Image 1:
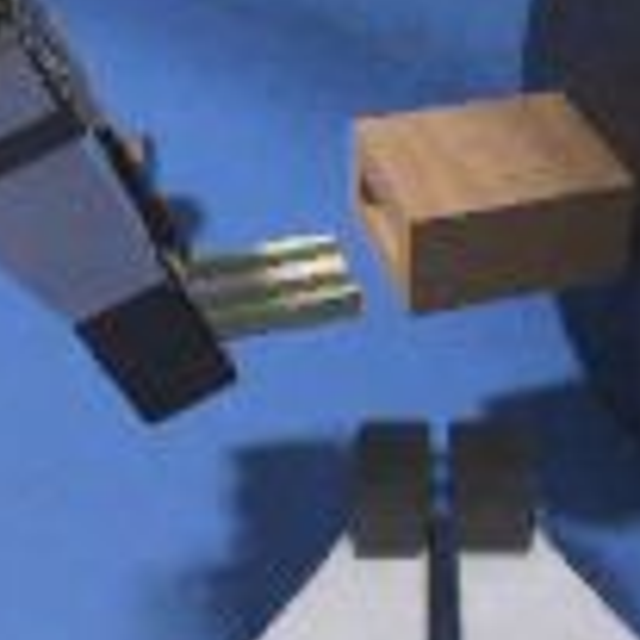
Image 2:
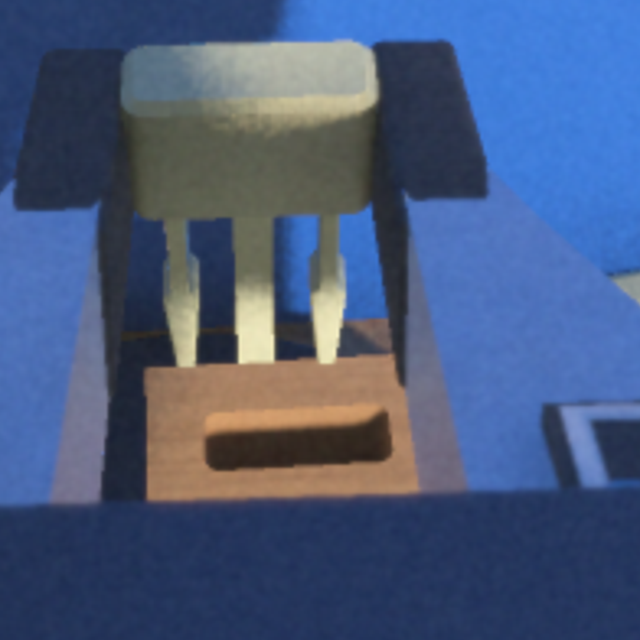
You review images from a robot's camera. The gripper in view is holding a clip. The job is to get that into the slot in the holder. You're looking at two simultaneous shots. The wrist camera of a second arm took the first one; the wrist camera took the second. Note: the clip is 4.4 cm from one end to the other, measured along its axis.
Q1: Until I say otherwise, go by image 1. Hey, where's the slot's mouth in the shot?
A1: [379, 218]
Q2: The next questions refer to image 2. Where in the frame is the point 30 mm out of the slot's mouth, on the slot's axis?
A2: [298, 275]
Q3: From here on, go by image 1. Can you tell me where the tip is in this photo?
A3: [345, 274]
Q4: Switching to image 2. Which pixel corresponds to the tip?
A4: [255, 343]
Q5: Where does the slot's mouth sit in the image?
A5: [297, 437]
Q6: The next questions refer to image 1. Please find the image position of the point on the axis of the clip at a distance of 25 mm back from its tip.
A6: [202, 300]
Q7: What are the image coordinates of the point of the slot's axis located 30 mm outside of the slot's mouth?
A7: [207, 247]
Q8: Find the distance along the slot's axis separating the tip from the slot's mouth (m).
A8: 0.0073 m
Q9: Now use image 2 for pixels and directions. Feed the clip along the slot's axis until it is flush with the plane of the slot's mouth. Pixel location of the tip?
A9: [256, 379]
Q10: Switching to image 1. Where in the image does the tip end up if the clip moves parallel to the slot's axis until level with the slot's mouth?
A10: [386, 267]
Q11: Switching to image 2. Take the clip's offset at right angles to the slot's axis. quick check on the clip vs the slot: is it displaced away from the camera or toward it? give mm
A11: away from the camera, 7.3 mm
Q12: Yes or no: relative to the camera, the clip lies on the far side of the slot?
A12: Yes
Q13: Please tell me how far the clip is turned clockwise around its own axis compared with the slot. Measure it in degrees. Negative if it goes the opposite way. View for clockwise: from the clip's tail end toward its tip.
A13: +2
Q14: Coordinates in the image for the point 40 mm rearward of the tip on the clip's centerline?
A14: [249, 99]
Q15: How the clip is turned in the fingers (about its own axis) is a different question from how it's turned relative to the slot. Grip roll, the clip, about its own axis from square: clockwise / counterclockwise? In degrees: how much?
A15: 0°
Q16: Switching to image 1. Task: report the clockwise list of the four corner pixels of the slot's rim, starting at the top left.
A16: [361, 170], [397, 233], [397, 268], [361, 204]
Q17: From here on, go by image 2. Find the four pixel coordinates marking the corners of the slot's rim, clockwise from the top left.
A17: [203, 413], [387, 403], [394, 461], [205, 472]
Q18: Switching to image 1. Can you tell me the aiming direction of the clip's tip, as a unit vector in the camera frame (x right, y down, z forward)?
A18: [0.94, -0.20, 0.28]
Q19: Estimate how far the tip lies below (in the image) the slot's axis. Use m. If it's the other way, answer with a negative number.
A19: +0.0085
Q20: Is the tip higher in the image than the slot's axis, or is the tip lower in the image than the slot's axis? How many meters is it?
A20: lower, 0.0085 m
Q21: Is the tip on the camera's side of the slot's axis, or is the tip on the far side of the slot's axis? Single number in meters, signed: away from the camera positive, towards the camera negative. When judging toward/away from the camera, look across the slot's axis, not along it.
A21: +0.0011
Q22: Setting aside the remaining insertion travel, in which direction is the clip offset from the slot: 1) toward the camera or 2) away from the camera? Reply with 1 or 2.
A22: 2
